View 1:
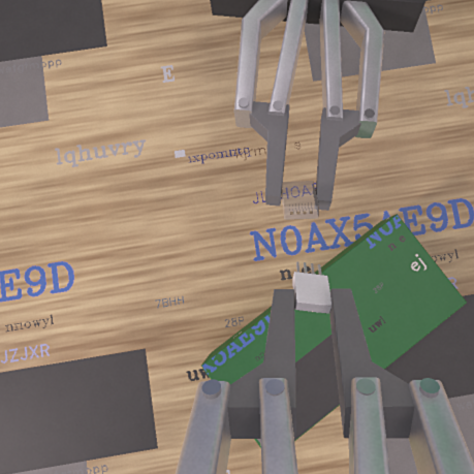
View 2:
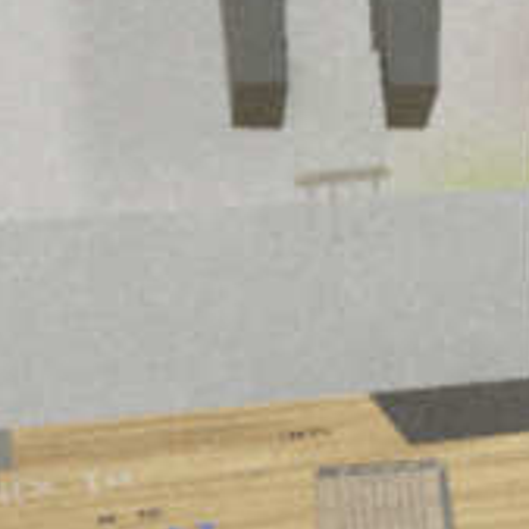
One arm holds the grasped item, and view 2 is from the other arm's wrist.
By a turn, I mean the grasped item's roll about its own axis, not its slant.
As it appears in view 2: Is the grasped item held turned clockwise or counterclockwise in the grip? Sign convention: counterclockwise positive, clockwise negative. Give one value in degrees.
11

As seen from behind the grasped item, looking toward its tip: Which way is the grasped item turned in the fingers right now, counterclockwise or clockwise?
Clockwise

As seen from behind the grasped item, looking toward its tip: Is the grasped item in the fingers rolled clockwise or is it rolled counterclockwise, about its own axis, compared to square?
Clockwise

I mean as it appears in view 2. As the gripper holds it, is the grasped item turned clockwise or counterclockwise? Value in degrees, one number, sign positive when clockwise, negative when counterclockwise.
-11
